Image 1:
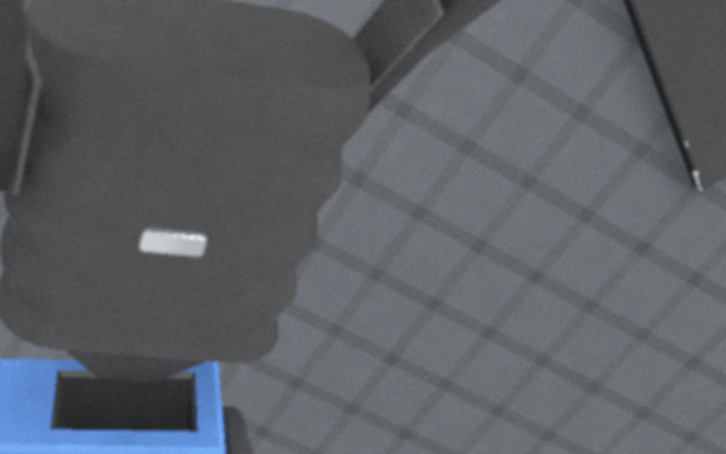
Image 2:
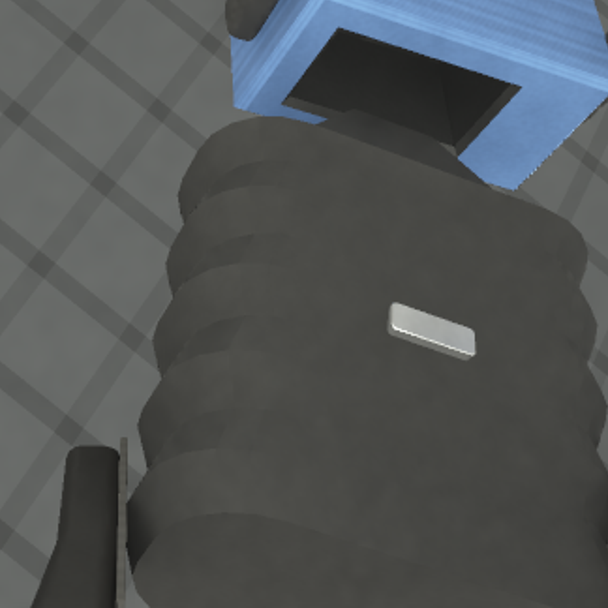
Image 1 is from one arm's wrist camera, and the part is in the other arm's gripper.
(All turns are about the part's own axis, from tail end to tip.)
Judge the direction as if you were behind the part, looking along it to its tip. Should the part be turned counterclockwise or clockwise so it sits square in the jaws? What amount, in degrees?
18° counterclockwise
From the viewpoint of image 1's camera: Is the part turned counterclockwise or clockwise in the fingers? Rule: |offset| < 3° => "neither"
Clockwise
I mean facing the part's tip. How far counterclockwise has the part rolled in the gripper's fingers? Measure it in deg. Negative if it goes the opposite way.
18
